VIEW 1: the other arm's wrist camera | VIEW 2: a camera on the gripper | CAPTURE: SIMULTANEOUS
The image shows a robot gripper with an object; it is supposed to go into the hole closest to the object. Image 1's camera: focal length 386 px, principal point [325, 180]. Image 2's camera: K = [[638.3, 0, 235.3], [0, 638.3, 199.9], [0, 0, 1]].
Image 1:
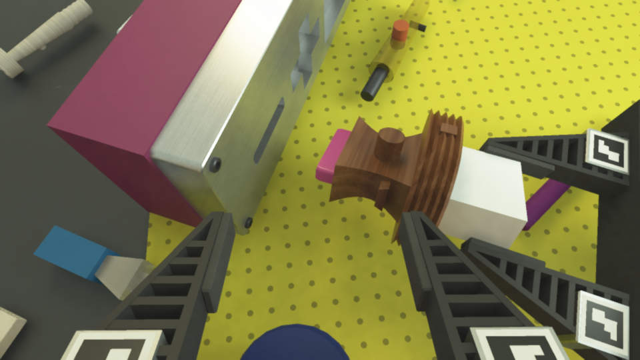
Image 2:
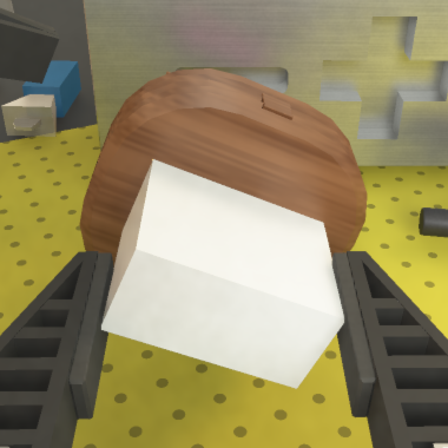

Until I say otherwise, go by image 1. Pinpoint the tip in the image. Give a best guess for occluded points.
[327, 152]
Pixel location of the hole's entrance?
[269, 130]
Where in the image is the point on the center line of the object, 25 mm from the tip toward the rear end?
[386, 168]
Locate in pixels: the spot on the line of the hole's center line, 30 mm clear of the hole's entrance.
[336, 149]
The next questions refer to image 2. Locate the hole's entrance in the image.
[231, 80]
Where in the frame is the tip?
[222, 119]
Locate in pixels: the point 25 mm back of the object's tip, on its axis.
[222, 167]
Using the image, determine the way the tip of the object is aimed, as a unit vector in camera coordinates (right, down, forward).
[-0.02, -0.53, 0.85]
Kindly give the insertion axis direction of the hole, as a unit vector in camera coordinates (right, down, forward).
[-0.02, -0.53, 0.85]
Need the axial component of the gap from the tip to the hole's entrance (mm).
27
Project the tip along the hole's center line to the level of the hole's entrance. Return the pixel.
[222, 80]
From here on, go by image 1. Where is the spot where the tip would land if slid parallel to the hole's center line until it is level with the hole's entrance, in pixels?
[267, 135]
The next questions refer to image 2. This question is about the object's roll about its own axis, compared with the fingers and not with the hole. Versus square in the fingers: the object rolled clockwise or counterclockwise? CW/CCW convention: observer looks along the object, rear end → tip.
clockwise
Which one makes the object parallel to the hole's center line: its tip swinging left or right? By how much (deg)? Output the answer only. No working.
0.0°
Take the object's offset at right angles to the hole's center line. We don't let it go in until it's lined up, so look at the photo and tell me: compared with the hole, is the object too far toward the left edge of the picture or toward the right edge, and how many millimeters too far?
Toward the left edge, 3 mm
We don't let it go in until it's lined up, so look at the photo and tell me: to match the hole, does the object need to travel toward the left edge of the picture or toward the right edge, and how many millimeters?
Toward the right edge, 3 mm
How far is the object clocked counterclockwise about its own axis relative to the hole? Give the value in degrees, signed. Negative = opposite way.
-23.5
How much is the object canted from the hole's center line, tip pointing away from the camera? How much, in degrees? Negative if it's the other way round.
0.0
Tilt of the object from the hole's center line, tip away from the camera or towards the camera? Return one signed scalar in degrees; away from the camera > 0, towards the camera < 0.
0.0
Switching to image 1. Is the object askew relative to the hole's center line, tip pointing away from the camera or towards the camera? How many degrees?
0.0°
